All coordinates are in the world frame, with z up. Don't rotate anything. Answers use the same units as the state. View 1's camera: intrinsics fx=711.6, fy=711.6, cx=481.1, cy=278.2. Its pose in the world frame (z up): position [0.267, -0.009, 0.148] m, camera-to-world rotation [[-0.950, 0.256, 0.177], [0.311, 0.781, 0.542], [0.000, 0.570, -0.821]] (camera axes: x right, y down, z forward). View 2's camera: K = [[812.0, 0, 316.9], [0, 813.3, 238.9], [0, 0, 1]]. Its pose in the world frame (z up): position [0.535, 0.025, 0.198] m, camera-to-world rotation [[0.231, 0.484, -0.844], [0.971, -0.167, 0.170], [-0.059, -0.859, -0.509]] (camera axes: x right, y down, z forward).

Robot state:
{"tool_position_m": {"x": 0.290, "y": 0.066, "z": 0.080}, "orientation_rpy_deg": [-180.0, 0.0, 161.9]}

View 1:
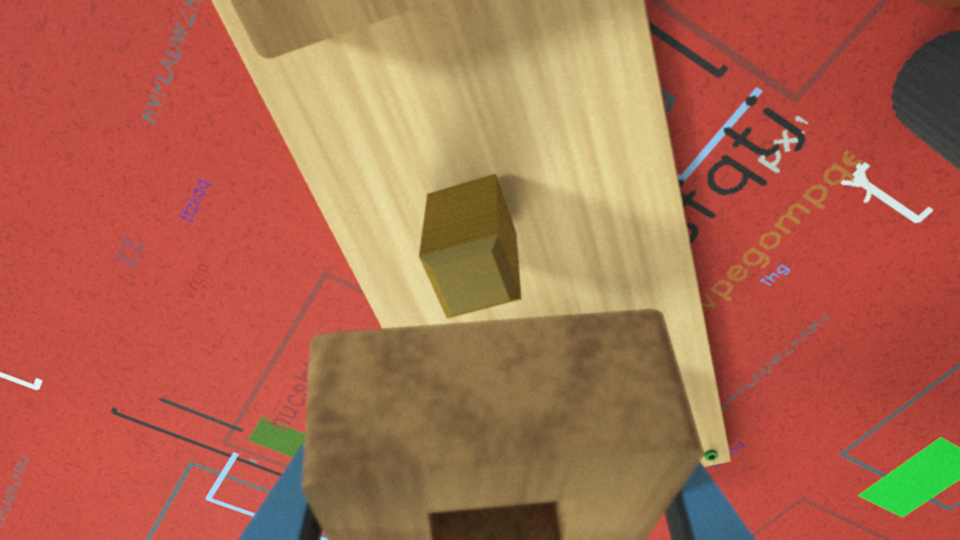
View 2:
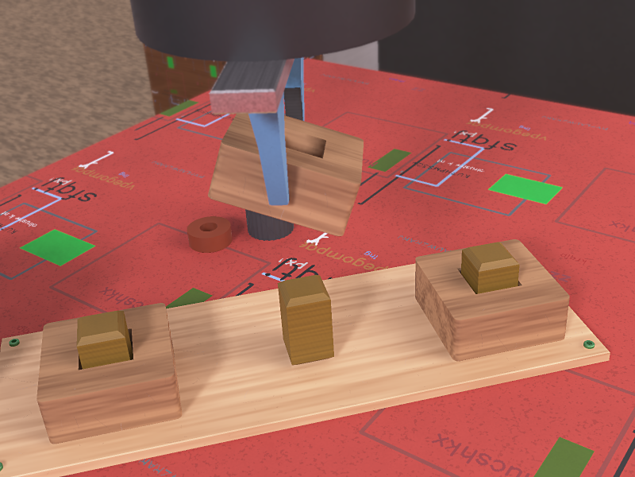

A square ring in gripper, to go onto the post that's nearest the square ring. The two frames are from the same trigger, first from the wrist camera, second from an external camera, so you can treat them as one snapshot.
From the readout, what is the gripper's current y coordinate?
0.066
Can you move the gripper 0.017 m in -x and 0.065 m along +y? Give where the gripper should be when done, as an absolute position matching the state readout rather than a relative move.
{"x": 0.273, "y": 0.131, "z": 0.080}
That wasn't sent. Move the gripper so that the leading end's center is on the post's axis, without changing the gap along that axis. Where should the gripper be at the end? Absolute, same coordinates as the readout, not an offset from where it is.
{"x": 0.294, "y": 0.070, "z": 0.080}
